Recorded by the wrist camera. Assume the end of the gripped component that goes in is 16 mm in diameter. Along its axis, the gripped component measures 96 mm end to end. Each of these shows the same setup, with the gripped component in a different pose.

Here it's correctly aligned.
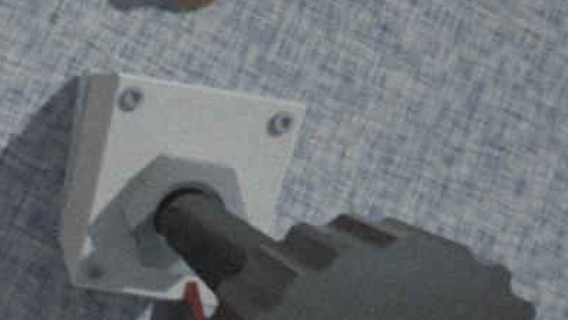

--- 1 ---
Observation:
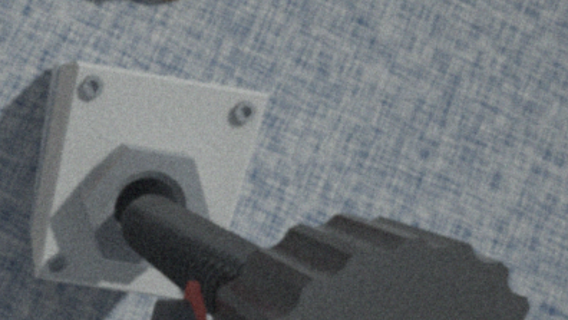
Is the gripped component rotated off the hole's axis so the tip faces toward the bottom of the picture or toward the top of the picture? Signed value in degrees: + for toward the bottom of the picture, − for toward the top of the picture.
0
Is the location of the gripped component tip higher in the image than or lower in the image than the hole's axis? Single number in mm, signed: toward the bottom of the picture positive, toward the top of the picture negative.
3
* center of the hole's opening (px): (147, 210)
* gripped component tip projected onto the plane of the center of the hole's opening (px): (146, 221)

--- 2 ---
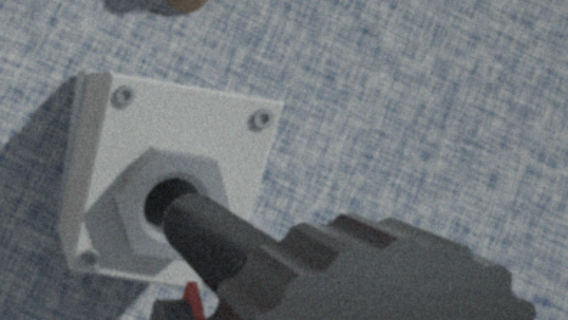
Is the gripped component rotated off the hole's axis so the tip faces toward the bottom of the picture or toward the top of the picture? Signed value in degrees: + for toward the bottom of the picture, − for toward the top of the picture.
0
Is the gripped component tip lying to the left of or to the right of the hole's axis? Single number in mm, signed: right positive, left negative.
0
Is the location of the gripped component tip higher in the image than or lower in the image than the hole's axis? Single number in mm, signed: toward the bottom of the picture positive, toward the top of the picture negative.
0
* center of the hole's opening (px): (173, 208)
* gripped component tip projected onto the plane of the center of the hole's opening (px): (173, 207)

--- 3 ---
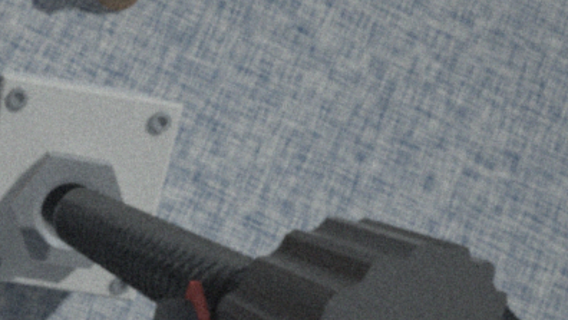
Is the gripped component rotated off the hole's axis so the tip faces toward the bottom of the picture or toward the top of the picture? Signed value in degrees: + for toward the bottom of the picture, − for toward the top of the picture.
-1
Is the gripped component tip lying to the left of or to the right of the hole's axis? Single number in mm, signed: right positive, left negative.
1
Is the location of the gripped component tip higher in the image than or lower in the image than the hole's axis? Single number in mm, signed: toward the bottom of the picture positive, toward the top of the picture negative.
-3
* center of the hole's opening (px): (70, 214)
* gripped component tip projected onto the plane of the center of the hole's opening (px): (73, 203)

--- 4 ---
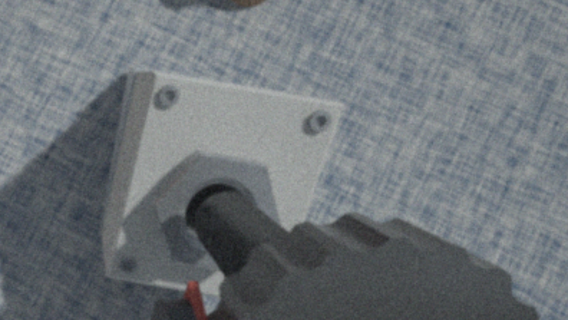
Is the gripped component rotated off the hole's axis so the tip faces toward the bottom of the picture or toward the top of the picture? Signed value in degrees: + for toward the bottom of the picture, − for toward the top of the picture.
0
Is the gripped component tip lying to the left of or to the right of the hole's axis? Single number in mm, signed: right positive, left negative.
0
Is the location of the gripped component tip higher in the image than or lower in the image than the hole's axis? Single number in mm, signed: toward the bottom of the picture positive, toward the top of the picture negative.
-1
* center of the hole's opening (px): (217, 215)
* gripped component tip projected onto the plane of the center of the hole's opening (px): (217, 213)

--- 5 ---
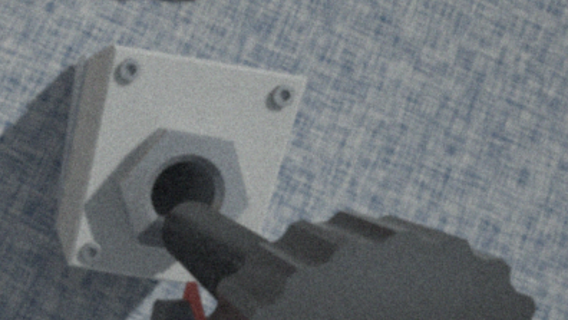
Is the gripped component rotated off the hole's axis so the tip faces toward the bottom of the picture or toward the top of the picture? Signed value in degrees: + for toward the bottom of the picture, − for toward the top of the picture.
0
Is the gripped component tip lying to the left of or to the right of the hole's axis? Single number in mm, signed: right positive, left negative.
2
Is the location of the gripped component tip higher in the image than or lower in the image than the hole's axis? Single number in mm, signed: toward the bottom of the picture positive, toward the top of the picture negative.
9
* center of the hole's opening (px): (184, 195)
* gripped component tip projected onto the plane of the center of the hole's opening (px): (188, 229)
